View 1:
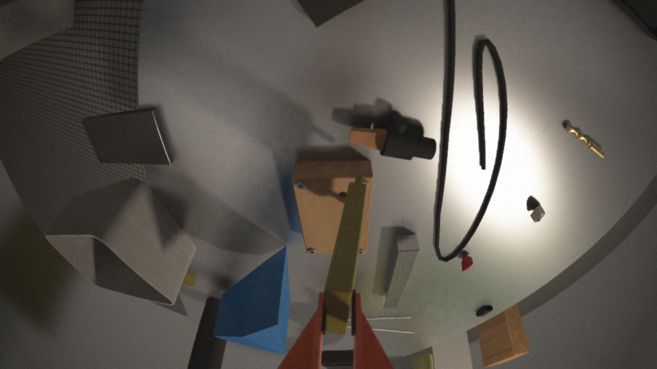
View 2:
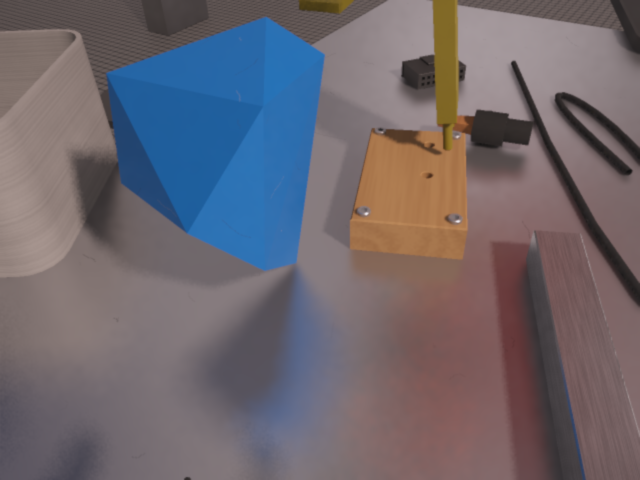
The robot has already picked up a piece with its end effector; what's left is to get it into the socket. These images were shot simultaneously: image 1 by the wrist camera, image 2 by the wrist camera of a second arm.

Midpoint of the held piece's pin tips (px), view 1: (358, 195)
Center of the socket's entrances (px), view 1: (343, 210)
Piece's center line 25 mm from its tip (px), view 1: (354, 221)
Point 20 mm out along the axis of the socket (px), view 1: (342, 232)
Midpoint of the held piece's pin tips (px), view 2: (448, 137)
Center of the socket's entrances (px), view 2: (428, 159)
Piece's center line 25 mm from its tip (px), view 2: (447, 91)
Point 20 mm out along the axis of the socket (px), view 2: (431, 124)
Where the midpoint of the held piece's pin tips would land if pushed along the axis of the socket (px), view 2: (448, 143)
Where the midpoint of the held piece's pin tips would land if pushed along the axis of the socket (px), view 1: (358, 192)

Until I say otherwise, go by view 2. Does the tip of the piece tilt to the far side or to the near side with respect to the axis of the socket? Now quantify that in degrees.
6.5 degrees to the near side

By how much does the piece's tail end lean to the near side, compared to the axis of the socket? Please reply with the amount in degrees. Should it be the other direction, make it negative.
-6.5

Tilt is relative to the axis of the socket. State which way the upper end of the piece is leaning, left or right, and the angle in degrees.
Left, 7.7 degrees

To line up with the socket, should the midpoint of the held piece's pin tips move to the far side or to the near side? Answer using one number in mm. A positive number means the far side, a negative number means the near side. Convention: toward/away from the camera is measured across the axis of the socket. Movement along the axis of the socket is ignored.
-17.4

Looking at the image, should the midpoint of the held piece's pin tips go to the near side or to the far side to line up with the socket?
Near side

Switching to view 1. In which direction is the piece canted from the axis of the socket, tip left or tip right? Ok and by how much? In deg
7.4 degrees right

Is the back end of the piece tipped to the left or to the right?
left
